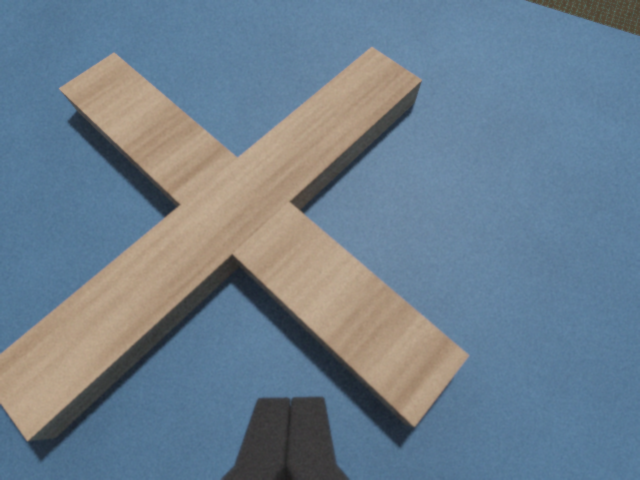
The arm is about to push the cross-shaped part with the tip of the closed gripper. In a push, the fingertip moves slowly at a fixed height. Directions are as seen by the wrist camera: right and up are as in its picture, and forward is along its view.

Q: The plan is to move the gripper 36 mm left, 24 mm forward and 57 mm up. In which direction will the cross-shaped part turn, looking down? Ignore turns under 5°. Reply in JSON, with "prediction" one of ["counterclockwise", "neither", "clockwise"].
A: {"prediction": "clockwise"}
